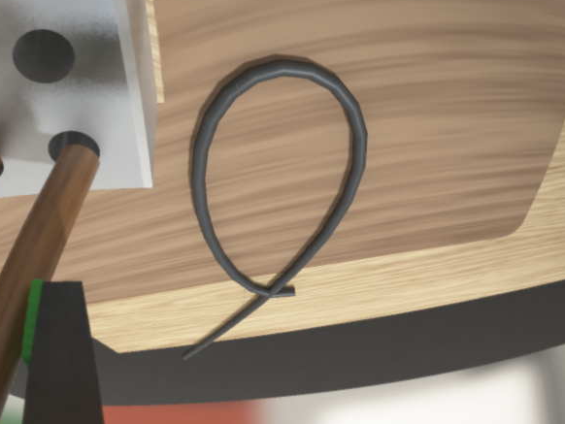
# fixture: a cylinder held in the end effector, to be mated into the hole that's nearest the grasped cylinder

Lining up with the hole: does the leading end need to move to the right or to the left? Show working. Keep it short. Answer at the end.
Leading end at [81, 156], hole at [73, 151]
Gap along the axis ≈ 0.8 mm
Pushed straight in, it lands at [82, 154]
Its miss has a component of 9.2 px to the right
Scale that way ≈ 4.39 px/mm
Offset = 9.2 / 4.39 = 2.1 mm
So: Left
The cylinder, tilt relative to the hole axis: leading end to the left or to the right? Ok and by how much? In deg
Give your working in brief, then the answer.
Leading end at [81, 156]
30 mm back along its center line: [29, 267]
If it were straight, that would be at [55, 267]
The difference has a component of 24.8 px to the left
At about 5.48 px/mm, that's 24.8 / 5.48 = 4.5 mm
Its rear end leans asin(4.5 / 30) = 9° that way, so its leading end points to the right
So: Right, 9 degrees
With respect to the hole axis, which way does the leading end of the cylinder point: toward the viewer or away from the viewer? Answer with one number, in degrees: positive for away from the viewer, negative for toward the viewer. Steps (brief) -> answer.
If it were straight, the cylinder would be seen about 41° from end-on
It's seen about 47° from end-on
Its rear end leans 47 - 41 = 6° away from the viewer, so its leading end points toward the viewer
So: -6
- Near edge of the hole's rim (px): [79, 131]
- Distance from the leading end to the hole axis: 2.1 mm
